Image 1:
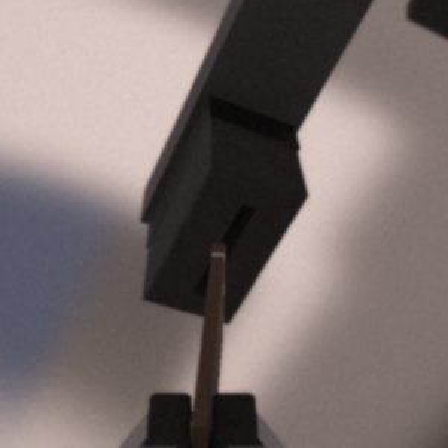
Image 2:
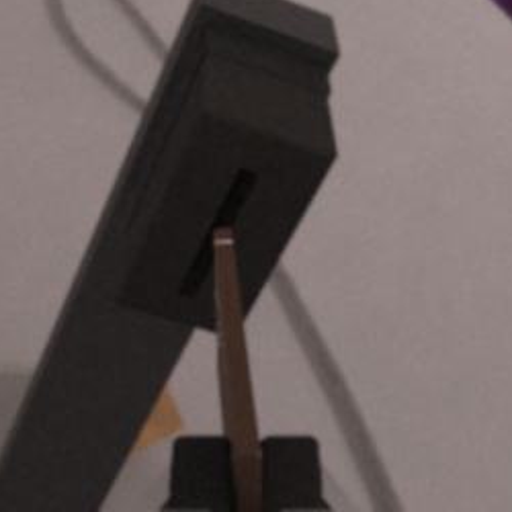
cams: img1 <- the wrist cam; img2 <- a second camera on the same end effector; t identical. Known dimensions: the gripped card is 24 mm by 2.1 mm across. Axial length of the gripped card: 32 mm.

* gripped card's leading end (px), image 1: (218, 292)
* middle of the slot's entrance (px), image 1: (223, 252)
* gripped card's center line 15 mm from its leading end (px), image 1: (210, 366)
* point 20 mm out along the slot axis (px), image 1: (226, 336)
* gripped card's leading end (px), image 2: (223, 301)
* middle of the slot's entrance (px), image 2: (216, 236)
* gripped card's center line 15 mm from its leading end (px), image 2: (234, 396)
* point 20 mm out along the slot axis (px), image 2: (212, 349)
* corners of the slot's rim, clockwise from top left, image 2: (240, 167), (259, 173), (195, 299), (176, 293)
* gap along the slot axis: 11 mm
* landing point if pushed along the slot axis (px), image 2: (225, 241)
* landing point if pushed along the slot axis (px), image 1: (217, 248)
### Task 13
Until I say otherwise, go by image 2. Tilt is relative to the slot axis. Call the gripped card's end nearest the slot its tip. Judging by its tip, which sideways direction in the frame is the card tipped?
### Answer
Left
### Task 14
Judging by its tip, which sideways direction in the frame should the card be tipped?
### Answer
Right
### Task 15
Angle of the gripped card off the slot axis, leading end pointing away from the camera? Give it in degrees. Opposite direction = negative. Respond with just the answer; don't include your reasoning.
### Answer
+2
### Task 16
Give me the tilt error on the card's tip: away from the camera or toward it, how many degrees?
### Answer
Away from the camera, 2°
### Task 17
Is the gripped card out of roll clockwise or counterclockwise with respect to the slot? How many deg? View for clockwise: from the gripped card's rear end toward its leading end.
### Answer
22° counterclockwise
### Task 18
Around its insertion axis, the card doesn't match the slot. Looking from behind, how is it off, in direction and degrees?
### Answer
Counter-clockwise by 22°
